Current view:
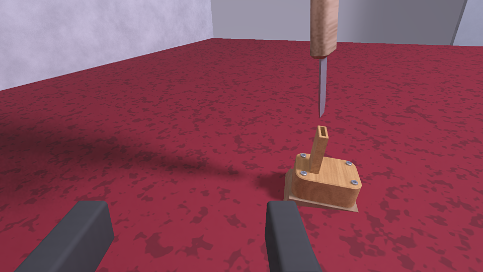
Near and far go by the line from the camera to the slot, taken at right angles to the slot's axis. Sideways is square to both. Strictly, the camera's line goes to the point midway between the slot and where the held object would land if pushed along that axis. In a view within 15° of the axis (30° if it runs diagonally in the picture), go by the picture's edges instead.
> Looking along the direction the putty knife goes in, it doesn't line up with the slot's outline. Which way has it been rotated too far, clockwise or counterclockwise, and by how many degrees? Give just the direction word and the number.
clockwise 21
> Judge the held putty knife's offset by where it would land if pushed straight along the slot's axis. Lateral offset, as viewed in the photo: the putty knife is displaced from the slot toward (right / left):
Left
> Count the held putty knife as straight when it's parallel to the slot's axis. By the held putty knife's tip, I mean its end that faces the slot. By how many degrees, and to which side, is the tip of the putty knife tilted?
11° to the right
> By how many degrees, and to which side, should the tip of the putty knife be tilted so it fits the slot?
11° to the left
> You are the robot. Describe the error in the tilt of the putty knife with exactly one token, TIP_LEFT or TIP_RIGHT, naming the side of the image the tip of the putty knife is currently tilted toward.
TIP_RIGHT
